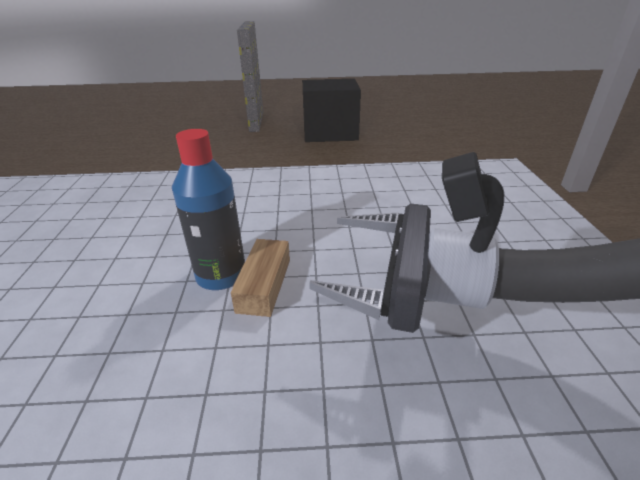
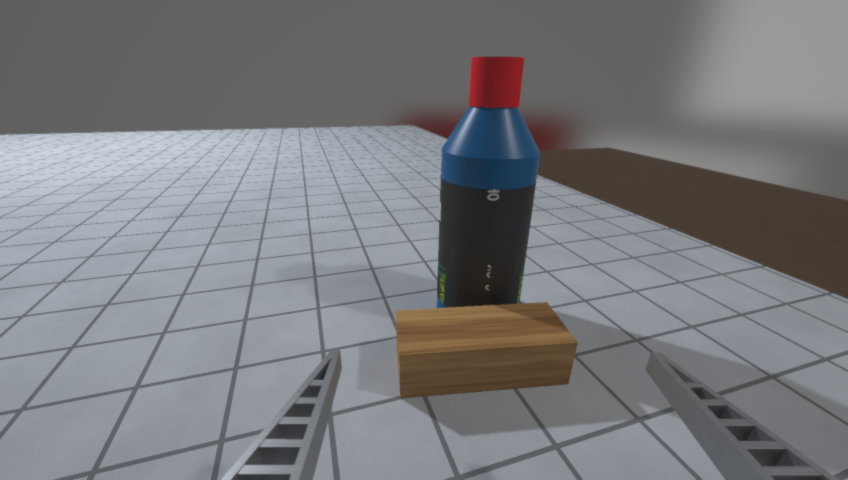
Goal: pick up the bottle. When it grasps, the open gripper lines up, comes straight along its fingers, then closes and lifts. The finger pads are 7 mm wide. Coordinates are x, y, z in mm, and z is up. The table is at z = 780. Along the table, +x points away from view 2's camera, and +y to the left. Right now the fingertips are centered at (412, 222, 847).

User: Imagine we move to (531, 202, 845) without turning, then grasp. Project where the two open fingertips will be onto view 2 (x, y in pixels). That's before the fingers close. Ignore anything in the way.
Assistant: (412, 229) and (571, 231)

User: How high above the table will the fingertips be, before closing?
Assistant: 65 mm

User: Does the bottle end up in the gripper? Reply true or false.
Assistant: true
